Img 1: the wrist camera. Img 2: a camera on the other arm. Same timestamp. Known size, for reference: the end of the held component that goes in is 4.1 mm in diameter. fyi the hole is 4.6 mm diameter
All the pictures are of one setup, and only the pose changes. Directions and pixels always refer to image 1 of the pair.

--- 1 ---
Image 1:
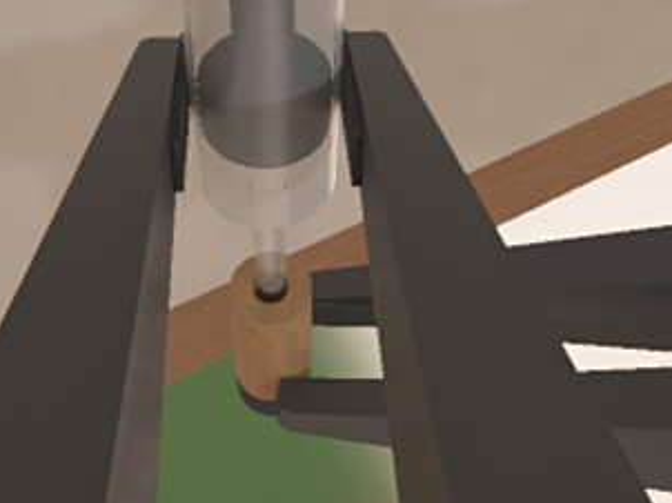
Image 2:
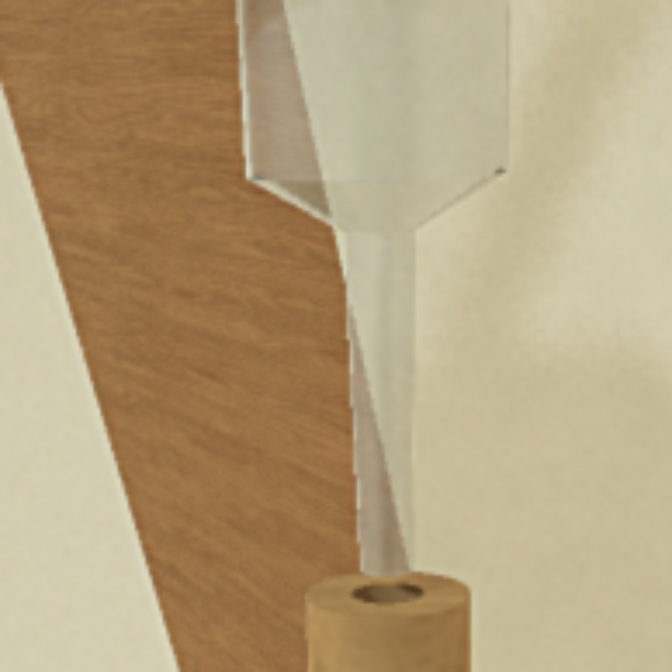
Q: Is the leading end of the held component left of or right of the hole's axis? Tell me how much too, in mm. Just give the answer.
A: 0.0 mm
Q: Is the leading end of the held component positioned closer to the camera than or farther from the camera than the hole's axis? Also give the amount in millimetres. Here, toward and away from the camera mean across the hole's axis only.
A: 0.0 mm
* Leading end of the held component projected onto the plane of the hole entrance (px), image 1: [270, 287]
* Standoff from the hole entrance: 1.5 mm

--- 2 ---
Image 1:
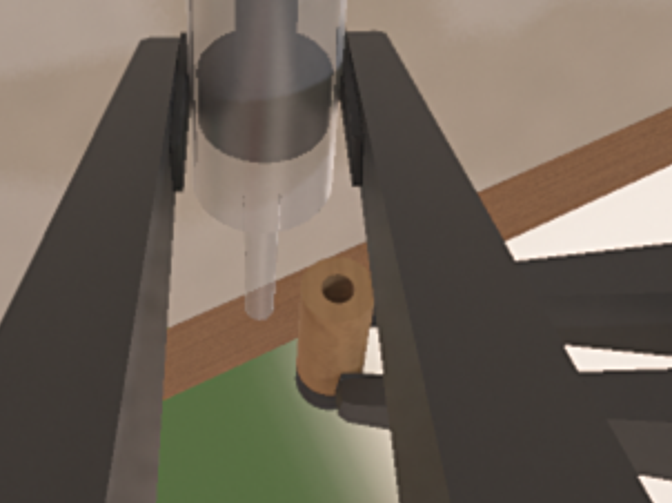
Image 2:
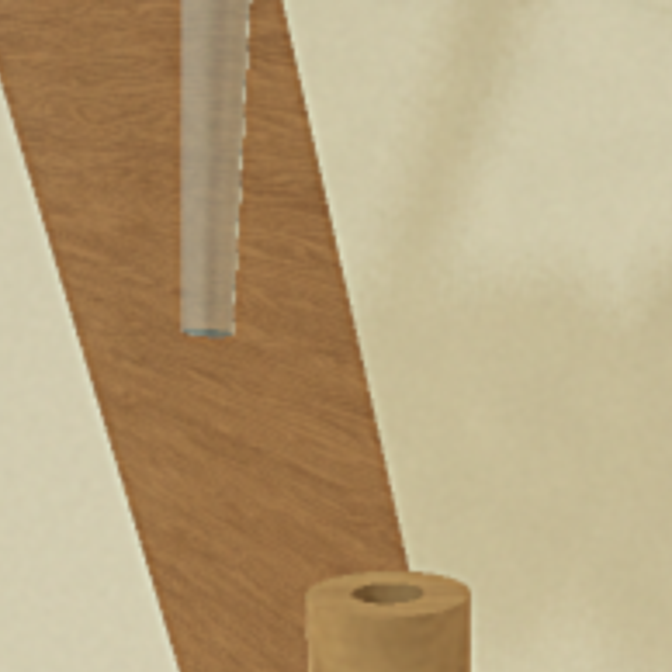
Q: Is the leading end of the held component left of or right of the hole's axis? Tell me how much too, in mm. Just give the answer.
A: 9.8 mm left
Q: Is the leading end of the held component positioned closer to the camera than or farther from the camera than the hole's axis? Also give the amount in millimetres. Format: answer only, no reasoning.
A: 12.2 mm closer
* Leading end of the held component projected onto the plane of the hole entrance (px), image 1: [258, 366]
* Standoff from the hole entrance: 14.2 mm

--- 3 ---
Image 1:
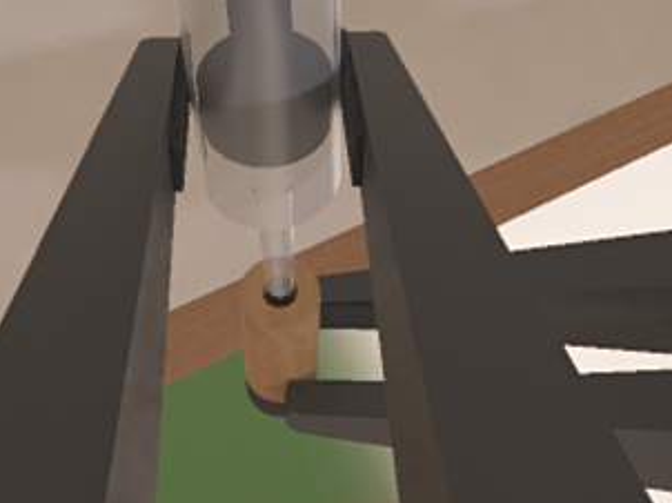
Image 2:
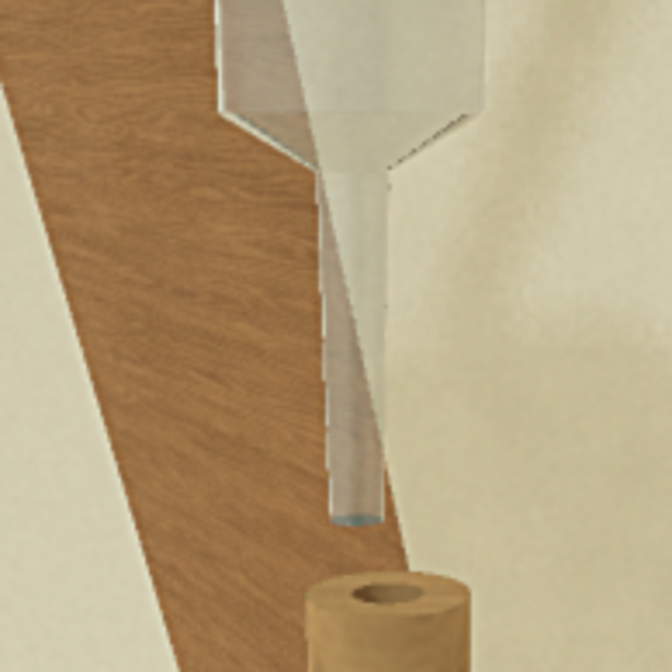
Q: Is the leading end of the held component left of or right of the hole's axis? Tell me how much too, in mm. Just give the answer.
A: 0.0 mm
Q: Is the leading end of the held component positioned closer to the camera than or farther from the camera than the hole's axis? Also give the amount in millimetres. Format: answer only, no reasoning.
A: 1.8 mm closer
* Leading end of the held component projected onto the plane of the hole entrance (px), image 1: [280, 304]
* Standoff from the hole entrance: 4.6 mm
